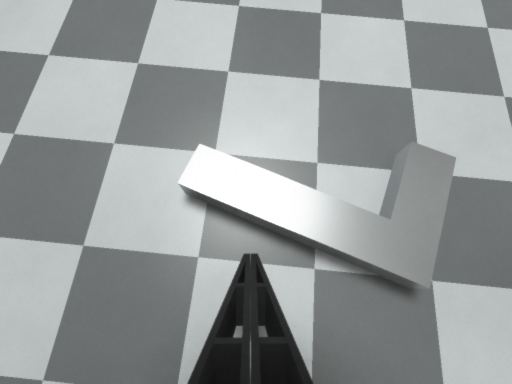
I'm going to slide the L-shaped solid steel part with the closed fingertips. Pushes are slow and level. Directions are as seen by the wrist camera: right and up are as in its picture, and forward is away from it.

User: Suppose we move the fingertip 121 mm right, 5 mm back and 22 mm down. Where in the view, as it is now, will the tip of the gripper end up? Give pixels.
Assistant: (511, 317)

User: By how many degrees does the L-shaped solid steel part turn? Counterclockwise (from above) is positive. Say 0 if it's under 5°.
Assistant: 0
